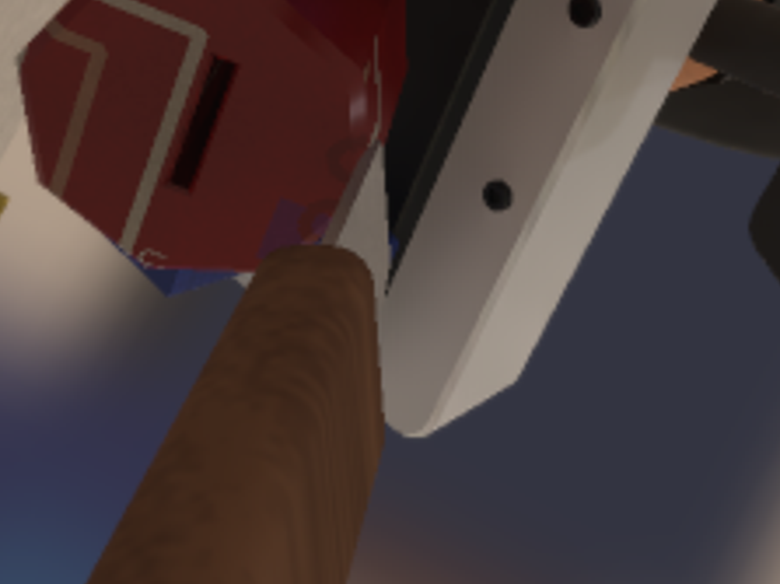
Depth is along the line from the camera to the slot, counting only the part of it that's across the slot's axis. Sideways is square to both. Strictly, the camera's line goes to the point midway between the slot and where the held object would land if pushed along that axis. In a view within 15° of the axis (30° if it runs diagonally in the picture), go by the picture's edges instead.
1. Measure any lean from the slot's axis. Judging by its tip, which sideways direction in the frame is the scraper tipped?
Right
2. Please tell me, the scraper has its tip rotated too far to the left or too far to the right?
Too far to the right.
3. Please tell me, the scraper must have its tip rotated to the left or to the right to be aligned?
To the left.
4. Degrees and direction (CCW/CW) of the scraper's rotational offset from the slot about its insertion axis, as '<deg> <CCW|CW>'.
26 CCW
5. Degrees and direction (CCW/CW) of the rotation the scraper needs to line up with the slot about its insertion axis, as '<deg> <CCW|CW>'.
26 CW
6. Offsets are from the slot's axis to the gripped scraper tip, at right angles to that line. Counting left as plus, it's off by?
-22.6 mm
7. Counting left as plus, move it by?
22.6 mm
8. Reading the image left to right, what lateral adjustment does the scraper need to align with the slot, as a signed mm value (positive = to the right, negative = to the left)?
-22.6 mm
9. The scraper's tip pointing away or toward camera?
away
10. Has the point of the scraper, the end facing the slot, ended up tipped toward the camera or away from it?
Away from it
